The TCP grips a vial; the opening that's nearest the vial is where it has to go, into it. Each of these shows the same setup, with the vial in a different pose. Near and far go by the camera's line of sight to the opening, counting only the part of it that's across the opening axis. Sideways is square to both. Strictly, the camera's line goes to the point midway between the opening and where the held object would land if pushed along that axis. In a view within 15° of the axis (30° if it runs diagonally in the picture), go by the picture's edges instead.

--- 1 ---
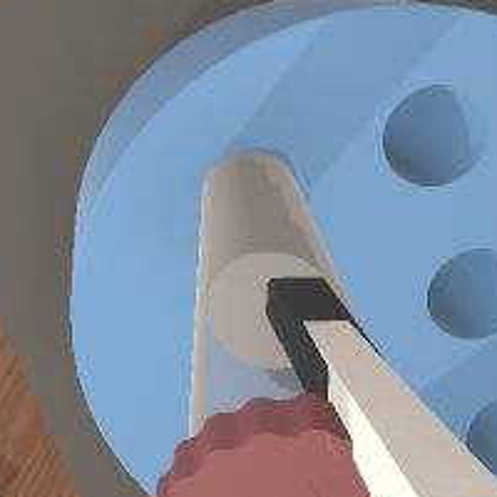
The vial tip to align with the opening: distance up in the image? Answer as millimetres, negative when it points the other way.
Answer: -2
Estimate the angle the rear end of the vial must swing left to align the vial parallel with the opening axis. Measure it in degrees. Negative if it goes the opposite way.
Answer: -11.3
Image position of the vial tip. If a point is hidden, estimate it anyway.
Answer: (250, 196)

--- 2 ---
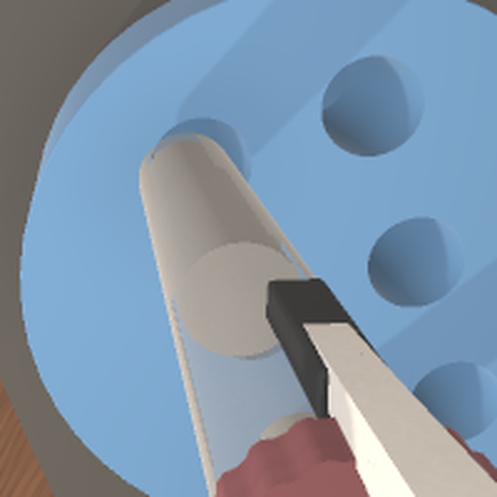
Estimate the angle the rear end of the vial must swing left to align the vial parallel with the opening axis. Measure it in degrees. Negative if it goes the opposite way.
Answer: 0.0
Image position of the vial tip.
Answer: (185, 177)
